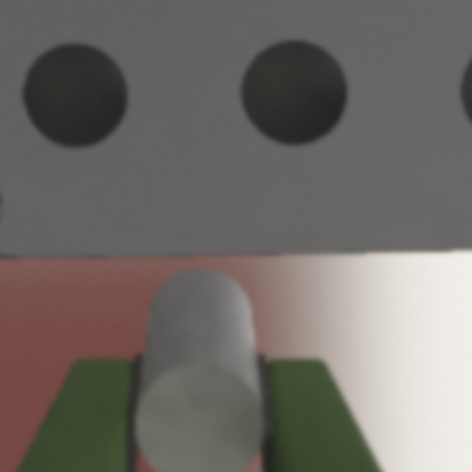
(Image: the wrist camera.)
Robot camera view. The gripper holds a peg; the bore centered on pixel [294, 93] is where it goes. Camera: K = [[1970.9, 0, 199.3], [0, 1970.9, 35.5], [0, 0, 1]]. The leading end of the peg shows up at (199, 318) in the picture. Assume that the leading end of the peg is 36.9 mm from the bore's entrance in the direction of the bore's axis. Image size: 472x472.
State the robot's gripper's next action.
Shift the peg 10 mm right and 15 mm up in the image. Then guide it straight in.
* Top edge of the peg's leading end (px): (199, 268)
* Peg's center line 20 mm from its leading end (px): (199, 378)
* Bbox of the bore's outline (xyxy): [241, 40, 347, 146]
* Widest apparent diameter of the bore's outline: 107 px
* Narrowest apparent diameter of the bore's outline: 106 px
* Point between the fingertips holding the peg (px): (199, 382)
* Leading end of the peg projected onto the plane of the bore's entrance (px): (199, 238)
